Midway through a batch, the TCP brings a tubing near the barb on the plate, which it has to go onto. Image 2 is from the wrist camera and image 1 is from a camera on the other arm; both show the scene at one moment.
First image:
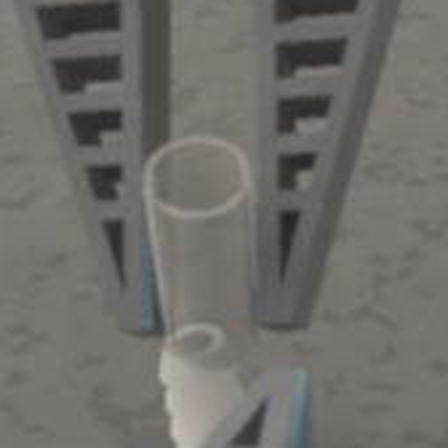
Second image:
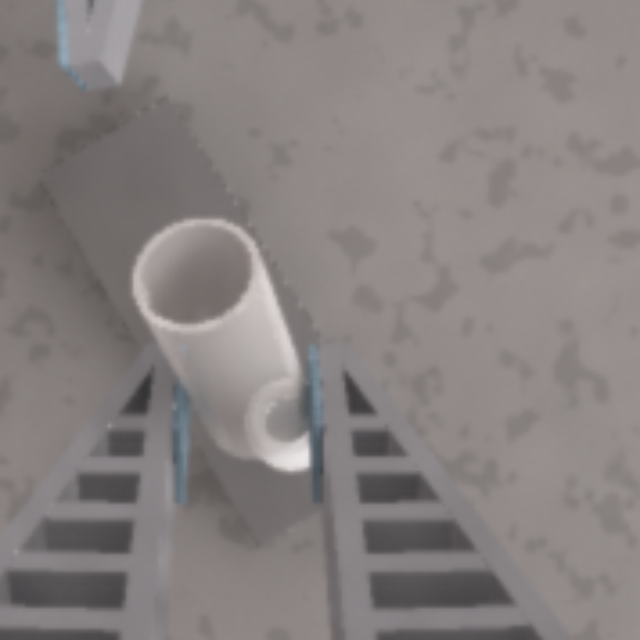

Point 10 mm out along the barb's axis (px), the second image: (285, 415)
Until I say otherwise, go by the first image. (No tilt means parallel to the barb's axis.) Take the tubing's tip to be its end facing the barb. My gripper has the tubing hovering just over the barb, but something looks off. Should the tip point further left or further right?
Further right.
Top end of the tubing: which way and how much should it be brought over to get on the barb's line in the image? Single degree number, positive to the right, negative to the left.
-2°
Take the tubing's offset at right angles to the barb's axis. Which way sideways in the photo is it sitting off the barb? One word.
right
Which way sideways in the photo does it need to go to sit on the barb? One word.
left
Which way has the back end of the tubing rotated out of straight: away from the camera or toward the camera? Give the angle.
Toward the camera, 22°
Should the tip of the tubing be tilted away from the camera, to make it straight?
No
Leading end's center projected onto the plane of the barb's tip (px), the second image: (259, 411)
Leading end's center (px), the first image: (214, 332)
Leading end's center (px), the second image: (258, 410)
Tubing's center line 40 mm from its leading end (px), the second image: (201, 284)
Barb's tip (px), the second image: (287, 420)
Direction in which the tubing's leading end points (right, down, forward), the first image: [-0.07, 0.61, 0.79]
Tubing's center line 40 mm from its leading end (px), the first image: (198, 187)
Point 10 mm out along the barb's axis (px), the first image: (186, 296)
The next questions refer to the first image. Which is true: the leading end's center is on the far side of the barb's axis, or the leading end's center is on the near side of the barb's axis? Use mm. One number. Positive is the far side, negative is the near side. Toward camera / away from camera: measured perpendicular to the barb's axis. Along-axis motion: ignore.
-3
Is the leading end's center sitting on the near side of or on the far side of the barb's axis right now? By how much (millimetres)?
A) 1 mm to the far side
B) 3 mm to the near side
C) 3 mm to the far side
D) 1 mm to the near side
B
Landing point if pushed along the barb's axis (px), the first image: (216, 346)
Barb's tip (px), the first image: (194, 341)
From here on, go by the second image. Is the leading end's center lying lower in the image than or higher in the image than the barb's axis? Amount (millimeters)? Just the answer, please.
Higher, 1 mm
